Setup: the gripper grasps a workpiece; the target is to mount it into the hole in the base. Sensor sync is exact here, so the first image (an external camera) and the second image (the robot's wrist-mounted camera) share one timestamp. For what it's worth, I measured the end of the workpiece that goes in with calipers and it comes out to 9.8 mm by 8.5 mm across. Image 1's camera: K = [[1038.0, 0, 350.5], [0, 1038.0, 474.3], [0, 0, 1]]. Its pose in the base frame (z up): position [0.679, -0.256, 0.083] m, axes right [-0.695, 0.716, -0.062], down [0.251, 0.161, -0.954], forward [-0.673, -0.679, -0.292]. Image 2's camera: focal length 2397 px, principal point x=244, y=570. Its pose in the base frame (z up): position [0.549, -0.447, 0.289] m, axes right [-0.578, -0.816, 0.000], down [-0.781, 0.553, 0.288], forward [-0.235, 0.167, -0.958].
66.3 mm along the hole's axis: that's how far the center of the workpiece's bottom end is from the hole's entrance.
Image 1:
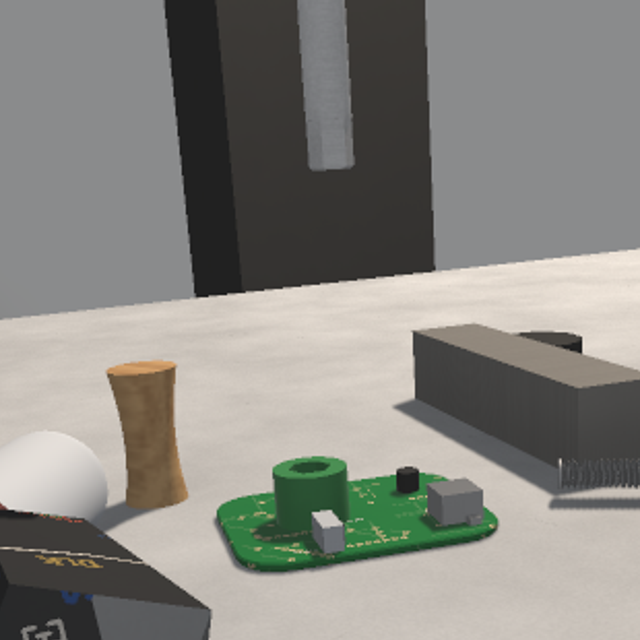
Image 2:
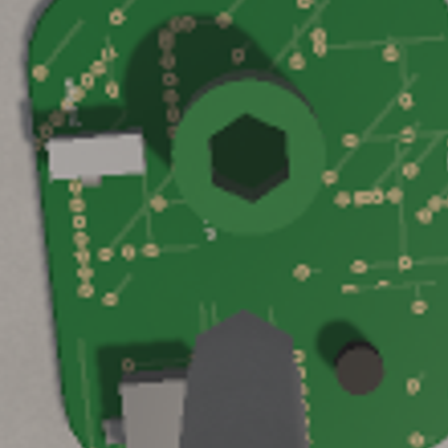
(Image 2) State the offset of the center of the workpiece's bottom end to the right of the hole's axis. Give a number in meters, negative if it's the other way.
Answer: -0.0005

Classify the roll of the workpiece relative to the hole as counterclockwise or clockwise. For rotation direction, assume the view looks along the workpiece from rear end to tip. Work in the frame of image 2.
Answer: Clockwise

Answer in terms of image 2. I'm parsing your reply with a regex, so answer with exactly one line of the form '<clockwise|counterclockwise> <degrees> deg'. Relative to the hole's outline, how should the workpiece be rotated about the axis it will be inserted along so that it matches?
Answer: counterclockwise 5 deg

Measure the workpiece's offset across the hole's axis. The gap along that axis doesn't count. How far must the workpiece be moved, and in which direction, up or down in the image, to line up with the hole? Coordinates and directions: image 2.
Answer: 9.7 mm up
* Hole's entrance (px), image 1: x=309, y=467
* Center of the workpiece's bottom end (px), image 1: x=331, y=169
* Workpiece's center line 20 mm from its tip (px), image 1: x=325, y=70
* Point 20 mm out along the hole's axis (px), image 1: x=303, y=383
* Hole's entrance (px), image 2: x=248, y=158
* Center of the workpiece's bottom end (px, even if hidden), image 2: x=244, y=362
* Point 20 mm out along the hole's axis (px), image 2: x=249, y=181
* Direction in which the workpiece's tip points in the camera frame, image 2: [0.00, -0.29, 0.96]
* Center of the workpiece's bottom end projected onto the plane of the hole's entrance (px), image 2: x=244, y=243
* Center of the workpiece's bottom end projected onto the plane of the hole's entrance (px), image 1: x=350, y=463
